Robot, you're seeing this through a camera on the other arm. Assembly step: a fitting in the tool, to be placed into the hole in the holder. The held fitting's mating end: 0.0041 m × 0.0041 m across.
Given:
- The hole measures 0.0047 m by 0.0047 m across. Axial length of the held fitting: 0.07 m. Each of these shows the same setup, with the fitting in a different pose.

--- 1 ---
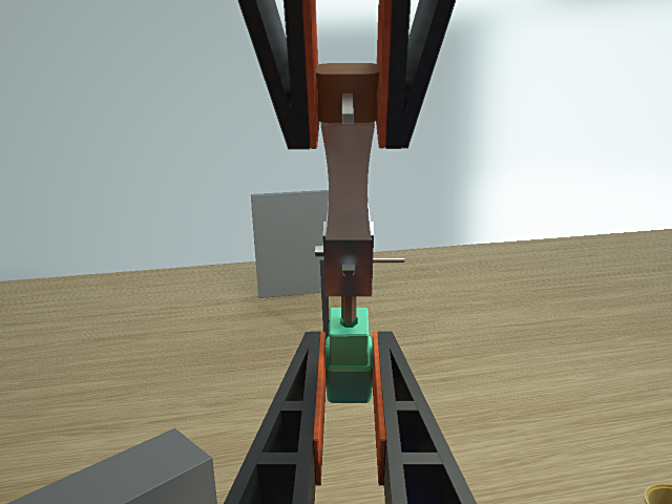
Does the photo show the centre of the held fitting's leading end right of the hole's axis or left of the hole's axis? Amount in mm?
0.0 mm

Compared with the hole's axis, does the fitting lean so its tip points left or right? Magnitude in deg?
0.0 deg
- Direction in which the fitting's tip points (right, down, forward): [0.01, 0.78, 0.63]

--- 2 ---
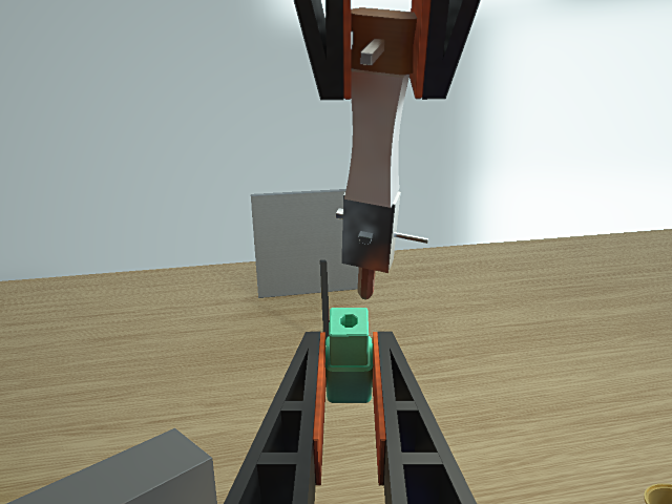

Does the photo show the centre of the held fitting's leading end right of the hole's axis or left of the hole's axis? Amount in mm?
Right, 4.4 mm

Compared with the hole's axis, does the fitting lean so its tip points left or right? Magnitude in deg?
Left, 2.0 deg
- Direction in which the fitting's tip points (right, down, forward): [-0.02, 0.79, 0.61]

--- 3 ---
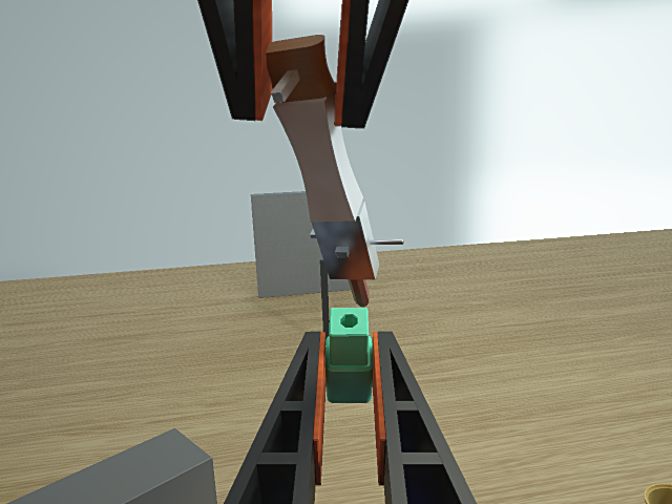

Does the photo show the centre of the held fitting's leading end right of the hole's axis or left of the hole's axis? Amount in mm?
Right, 4.0 mm

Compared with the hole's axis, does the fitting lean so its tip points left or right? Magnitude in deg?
Right, 11.9 deg
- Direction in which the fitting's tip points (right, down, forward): [0.22, 0.75, 0.62]

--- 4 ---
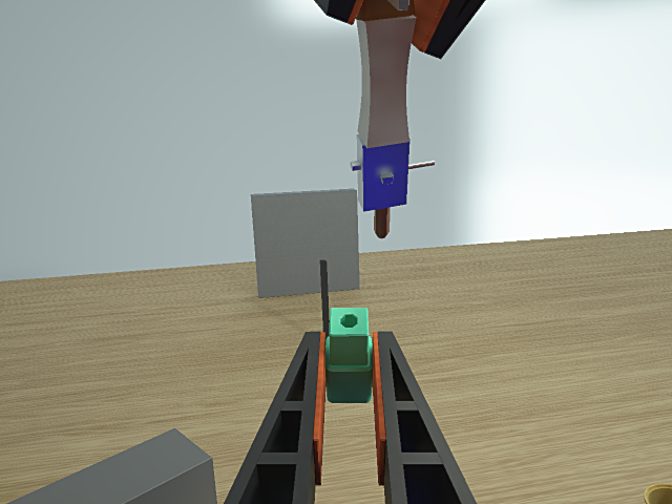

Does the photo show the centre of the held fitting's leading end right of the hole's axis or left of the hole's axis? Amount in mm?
Right, 8.8 mm

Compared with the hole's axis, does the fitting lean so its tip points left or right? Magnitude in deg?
Right, 1.5 deg
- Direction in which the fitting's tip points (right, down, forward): [0.04, 0.75, 0.66]

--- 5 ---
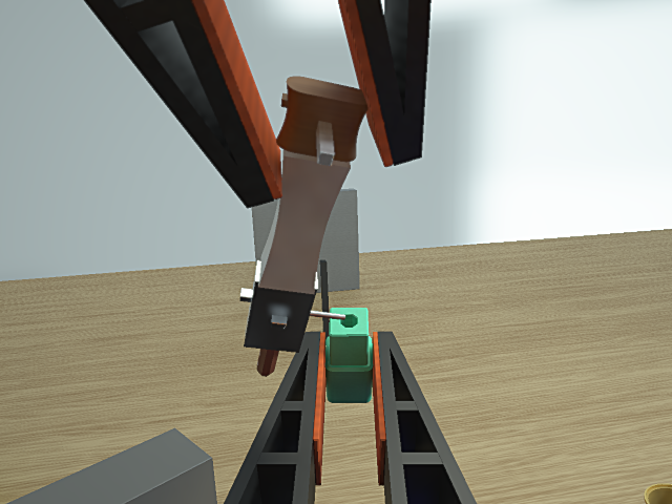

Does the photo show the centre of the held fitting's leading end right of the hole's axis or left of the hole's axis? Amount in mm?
Left, 22.4 mm

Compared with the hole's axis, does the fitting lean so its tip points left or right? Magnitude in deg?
Left, 14.1 deg
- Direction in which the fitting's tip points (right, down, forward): [-0.23, 0.75, 0.62]

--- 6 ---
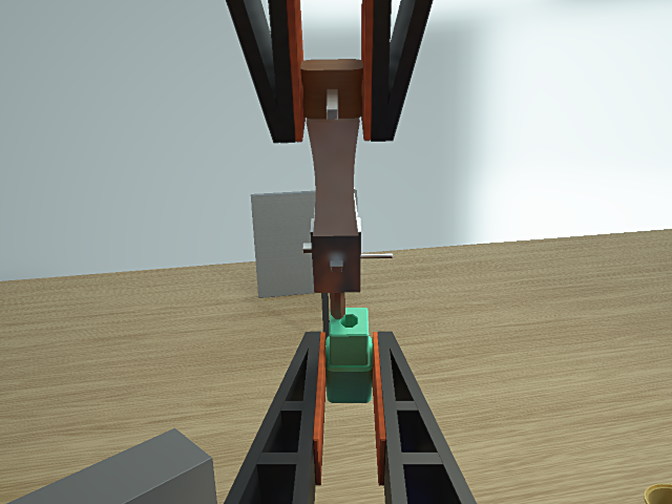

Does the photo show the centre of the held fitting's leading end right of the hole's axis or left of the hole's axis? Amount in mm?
Left, 3.0 mm

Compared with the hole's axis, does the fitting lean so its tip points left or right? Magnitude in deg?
0.0 deg
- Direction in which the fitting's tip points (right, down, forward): [0.01, 0.78, 0.63]

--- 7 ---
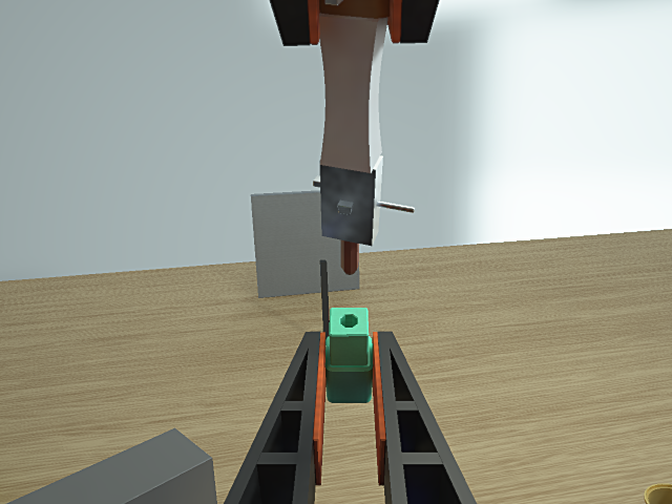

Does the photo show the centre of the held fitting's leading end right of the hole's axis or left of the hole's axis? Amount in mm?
Right, 0.3 mm

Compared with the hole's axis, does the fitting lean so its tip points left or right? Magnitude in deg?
Left, 0.9 deg
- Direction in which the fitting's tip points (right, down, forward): [0.00, 0.77, 0.64]

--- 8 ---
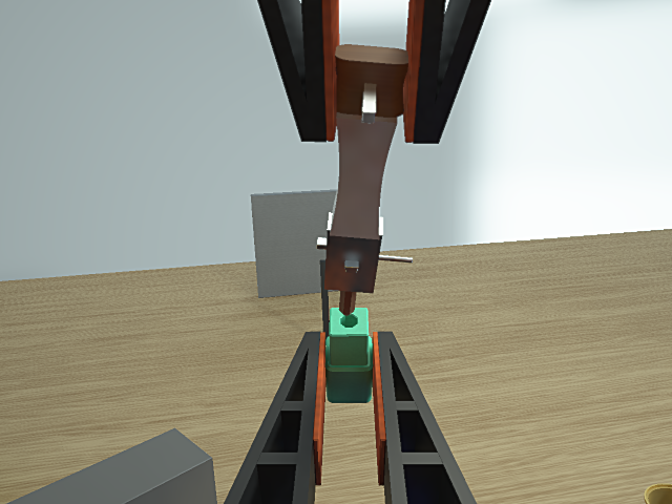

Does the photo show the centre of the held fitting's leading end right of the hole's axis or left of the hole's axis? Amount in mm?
Left, 0.7 mm

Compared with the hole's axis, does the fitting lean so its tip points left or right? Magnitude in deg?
Left, 4.0 deg
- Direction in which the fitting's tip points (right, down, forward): [-0.06, 0.70, 0.71]
